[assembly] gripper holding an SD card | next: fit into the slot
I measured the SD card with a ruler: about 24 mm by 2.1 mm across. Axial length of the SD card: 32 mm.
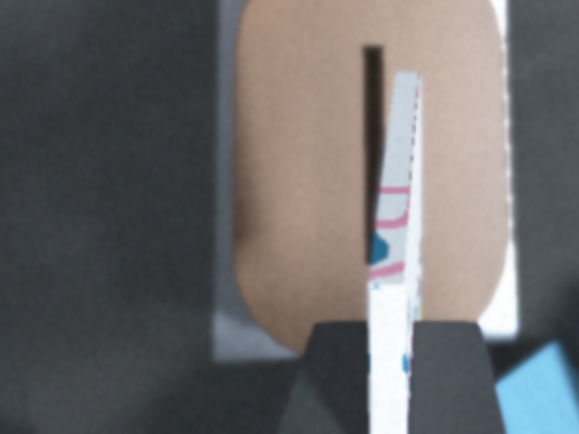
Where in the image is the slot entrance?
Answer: (374, 152)
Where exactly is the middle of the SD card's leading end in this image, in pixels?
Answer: (408, 202)
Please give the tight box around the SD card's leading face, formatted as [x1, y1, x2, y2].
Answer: [395, 71, 421, 329]
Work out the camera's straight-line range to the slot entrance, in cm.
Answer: 14.1 cm
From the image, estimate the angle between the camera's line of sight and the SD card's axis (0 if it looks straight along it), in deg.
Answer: 28.4
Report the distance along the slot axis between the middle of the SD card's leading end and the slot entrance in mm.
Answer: Unclear when looking along the axis: probably 28 to 43 mm. A side view would settle it.
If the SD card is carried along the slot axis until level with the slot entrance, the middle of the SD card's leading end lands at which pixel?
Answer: (381, 161)
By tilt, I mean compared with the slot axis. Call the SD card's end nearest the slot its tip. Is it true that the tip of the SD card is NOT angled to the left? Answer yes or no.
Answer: yes
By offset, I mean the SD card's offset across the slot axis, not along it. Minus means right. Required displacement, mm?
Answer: 0.9 mm
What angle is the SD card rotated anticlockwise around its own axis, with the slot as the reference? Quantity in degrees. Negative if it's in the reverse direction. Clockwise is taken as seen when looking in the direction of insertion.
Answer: -0.2
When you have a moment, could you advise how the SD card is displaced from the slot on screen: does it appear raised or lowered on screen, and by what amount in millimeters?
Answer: Lowered, 0.9 mm
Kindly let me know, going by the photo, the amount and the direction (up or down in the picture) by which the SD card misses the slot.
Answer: Down, 0.9 mm
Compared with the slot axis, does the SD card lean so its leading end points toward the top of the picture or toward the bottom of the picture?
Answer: Up
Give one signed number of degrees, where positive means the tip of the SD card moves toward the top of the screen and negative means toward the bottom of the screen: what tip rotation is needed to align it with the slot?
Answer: -20.6
